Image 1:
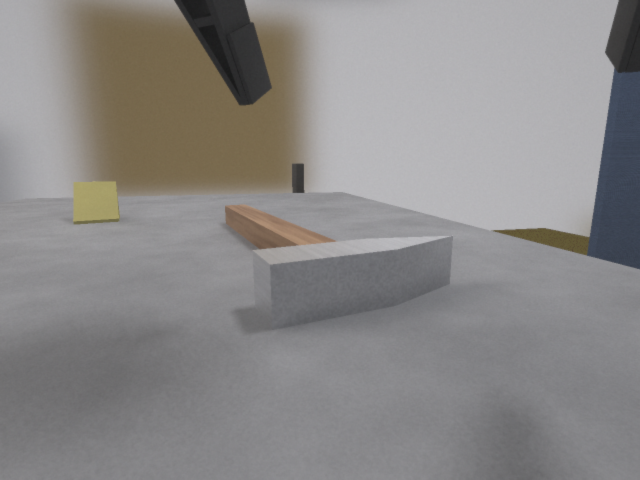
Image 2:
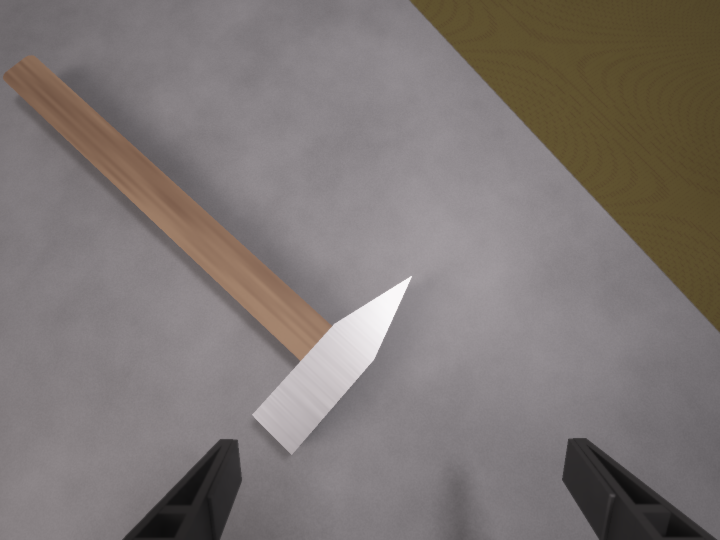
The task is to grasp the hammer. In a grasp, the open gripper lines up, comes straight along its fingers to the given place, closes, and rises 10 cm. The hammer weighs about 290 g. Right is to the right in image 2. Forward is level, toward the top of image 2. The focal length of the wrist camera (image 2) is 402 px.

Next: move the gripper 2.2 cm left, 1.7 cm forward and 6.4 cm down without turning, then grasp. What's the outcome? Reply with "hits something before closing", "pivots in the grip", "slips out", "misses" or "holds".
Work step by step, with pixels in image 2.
Open fingertips: [236, 385] and [436, 384]
Their height above the table: 0.9 cm
Way in: clear.
The fingers overlap it by 1.9 cm from their tips.
Width at the pads: 3.9 cm
Once gripped, the pads press on it head-on.
Weight: about 290 g
Center of mass: [305, 340]
The pads can hold that.
Answer: holds
